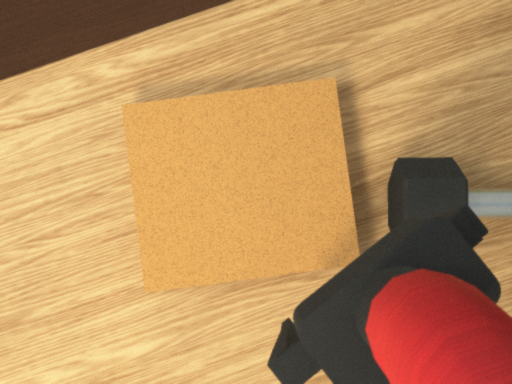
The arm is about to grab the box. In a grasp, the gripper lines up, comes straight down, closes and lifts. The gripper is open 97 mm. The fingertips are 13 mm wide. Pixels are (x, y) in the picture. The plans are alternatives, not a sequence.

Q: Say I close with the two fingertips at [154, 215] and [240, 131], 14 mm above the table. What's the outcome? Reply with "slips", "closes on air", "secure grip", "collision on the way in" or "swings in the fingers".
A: collision on the way in

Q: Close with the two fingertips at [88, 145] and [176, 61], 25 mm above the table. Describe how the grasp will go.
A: A finger catches its edge, and pushes it aside.
